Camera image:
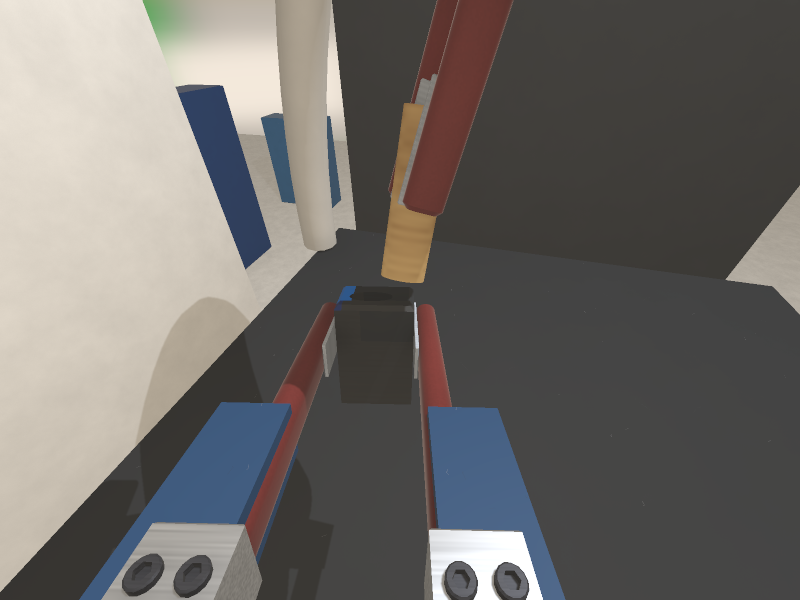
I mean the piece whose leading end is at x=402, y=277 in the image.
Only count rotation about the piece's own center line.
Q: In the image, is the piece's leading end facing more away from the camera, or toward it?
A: Away
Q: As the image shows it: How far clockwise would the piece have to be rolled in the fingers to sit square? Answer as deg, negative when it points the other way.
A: -19
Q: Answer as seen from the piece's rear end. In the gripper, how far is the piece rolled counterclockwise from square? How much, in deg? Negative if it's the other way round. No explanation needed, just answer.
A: -19
